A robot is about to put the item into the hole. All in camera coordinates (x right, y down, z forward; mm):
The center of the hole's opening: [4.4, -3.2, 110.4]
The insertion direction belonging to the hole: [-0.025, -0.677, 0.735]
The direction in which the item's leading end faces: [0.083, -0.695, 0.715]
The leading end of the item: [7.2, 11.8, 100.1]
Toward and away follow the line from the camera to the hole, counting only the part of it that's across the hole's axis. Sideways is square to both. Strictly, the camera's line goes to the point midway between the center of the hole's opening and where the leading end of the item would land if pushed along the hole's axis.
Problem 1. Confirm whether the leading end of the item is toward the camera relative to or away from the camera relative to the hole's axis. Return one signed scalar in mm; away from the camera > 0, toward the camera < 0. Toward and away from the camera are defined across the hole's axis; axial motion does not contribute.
+4.2
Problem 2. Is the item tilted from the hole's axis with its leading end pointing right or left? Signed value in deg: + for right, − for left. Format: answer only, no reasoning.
+6
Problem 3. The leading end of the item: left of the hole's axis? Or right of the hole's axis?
right
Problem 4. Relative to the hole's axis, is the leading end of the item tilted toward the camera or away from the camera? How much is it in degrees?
toward, 1°
